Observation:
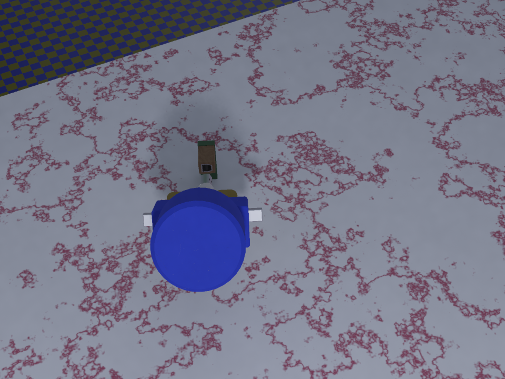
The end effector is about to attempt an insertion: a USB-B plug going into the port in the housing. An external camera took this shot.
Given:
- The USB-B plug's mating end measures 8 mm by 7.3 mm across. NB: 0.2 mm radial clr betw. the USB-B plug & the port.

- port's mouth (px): (206, 168)
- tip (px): (206, 176)
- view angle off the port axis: 48°
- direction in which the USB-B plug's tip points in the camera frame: [-0.02, -0.79, 0.61]
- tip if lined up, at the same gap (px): (206, 175)
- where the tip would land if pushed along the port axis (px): (206, 169)
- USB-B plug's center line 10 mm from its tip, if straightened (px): (206, 185)

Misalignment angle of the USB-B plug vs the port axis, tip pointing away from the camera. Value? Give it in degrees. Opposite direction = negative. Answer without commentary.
-3

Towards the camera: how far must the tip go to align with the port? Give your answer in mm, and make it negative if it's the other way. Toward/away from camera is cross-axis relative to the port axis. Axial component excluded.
1.3

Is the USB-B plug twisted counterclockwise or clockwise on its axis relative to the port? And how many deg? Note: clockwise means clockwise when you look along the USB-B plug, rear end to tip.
Unclear from this view: somewhere between 5° clockwise and 33° counterclockwise. I'd look again from closer, or from another side.
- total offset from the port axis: 1.3 mm
